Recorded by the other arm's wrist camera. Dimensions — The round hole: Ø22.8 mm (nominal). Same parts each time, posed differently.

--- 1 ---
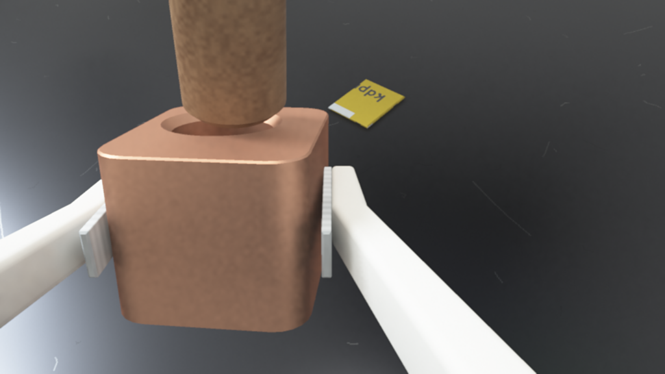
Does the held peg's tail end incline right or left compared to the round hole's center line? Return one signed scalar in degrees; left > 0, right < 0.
+1

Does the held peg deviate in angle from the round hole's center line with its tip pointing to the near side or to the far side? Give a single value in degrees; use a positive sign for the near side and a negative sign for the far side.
-17

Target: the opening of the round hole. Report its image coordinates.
[222, 121]

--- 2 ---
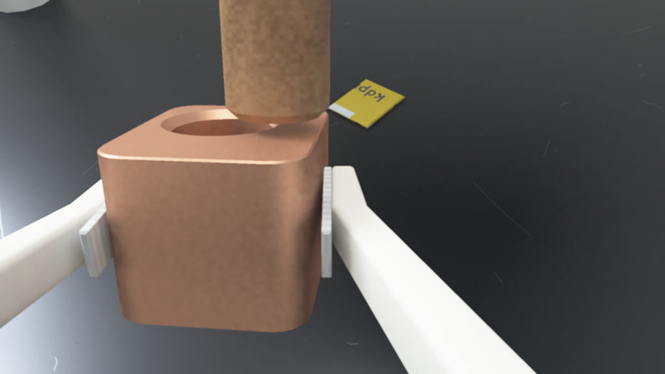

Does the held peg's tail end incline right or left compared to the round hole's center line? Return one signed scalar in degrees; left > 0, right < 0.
0

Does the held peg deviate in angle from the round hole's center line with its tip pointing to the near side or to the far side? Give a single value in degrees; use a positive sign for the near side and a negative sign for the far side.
0

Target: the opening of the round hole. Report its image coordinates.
[222, 121]

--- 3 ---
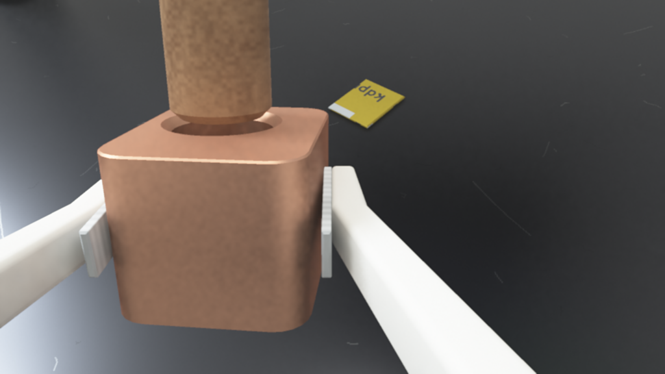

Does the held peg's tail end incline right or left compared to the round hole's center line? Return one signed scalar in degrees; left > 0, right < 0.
0

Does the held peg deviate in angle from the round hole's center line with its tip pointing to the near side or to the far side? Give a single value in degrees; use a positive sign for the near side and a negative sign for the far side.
0

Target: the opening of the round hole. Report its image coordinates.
[222, 121]

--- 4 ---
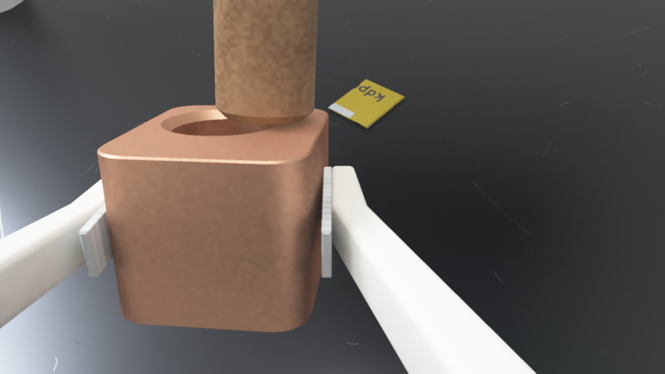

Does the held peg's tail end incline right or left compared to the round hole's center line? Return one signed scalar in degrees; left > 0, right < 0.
-3

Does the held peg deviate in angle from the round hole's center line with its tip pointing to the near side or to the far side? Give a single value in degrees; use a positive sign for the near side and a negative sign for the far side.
+1

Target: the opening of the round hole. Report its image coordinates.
[222, 121]

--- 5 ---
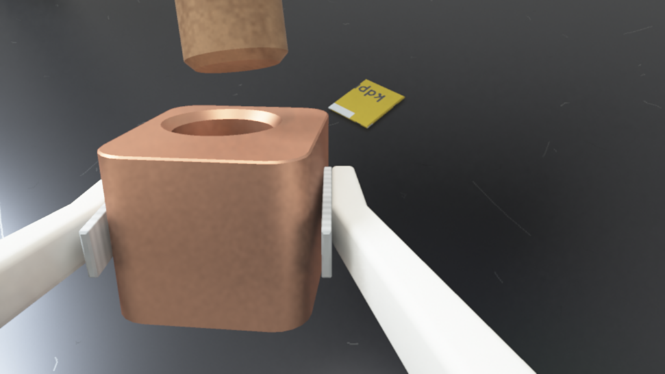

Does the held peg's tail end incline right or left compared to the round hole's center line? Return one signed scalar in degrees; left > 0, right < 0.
+4

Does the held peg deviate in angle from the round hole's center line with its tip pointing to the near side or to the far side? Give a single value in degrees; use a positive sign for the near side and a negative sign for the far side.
+14

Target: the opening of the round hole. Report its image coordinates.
[222, 121]

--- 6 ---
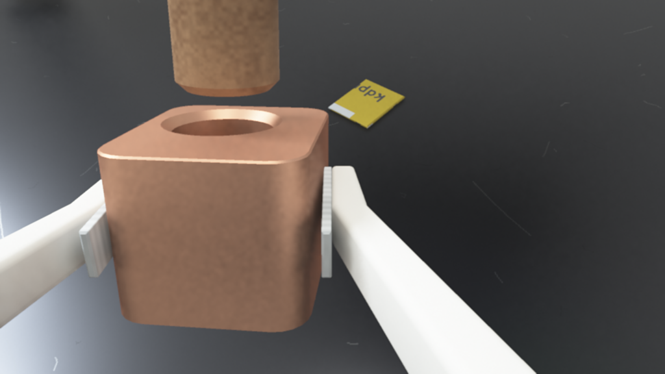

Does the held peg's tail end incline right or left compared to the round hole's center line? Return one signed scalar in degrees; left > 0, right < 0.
0

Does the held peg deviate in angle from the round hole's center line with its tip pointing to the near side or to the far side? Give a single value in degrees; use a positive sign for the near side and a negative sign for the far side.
-2

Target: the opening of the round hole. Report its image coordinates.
[222, 121]

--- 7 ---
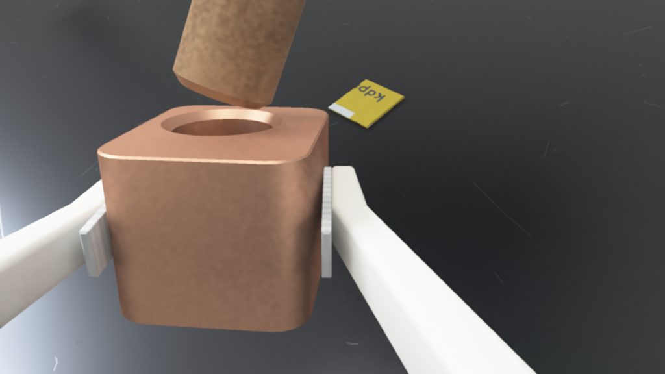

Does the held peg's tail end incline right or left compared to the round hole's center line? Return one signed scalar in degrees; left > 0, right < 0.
-20

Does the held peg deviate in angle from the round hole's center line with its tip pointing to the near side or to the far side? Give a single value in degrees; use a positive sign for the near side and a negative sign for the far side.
+1

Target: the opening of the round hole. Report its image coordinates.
[222, 121]

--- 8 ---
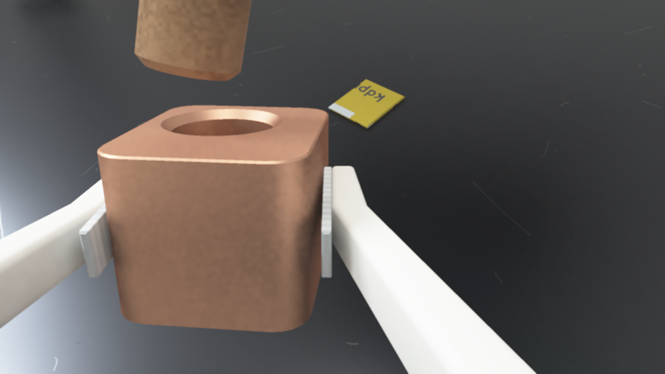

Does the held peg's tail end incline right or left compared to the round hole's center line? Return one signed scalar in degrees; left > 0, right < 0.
-12

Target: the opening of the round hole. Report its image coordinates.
[222, 121]
